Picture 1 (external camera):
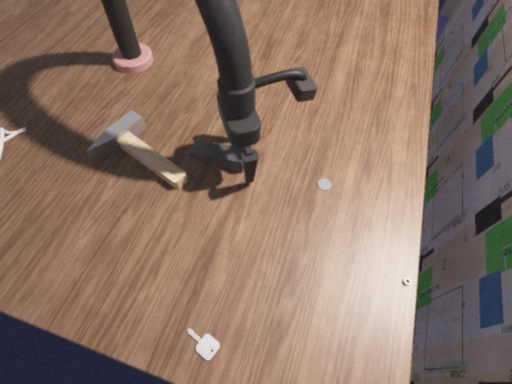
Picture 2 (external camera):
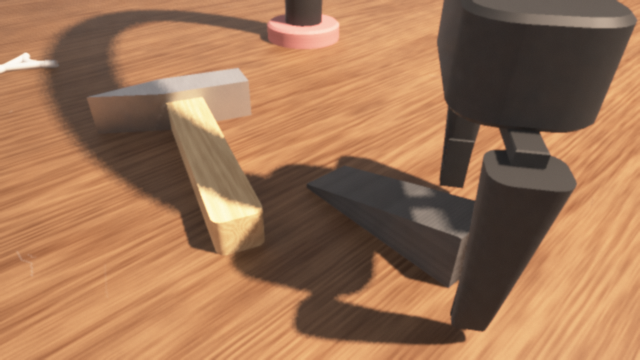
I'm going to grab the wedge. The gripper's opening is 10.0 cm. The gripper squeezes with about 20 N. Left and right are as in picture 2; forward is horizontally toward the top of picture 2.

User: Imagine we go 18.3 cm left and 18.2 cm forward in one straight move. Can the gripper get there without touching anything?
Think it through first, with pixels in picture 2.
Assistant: Path of the gripper's tip: (457, 240) to (196, 96)
Height above the table: 0.9 cm to 0.9 cm
After 14.7 cm, a finger hits the hammer at (242, 170).
Answer: No.
